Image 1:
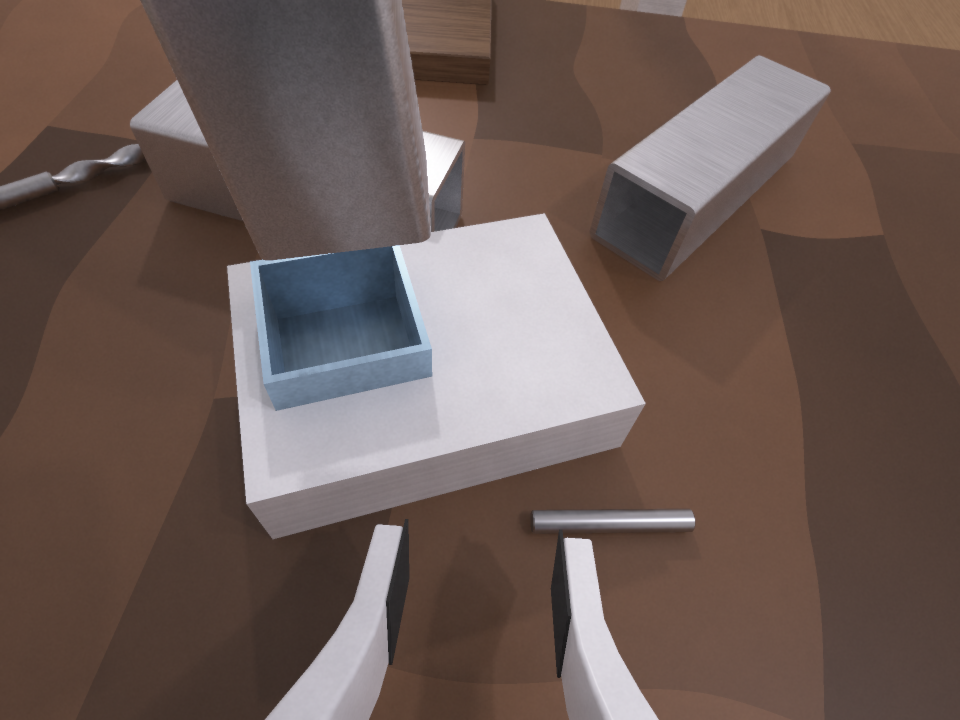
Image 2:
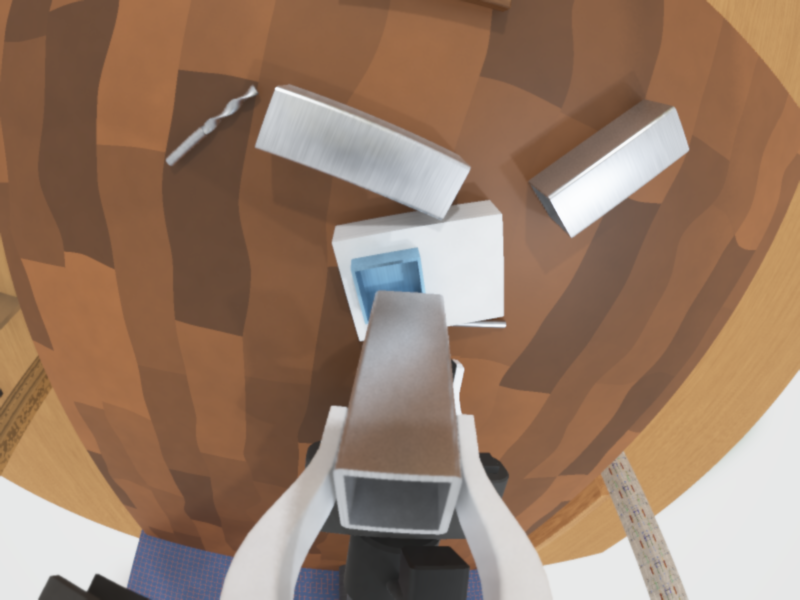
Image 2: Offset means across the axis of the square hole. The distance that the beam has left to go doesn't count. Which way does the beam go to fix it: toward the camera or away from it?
Away from the camera, 0.8 mm.

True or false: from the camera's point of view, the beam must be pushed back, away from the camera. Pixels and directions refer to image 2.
True

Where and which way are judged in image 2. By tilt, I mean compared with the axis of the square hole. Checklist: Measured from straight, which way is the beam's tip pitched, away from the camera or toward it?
The tip is pitched 7° away from the camera.

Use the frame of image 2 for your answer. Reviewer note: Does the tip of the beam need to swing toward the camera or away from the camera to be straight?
The tip needs to swing 7° toward the camera.

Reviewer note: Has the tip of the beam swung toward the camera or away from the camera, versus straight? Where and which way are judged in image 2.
The tip has swung 7° away from the camera.

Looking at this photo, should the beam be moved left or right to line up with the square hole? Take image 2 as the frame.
It should be moved left.

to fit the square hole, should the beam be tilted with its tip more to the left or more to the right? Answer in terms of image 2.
left

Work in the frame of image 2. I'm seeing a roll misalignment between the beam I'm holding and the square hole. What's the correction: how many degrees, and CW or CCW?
12° CCW

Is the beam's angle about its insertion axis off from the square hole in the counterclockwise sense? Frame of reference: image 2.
No.
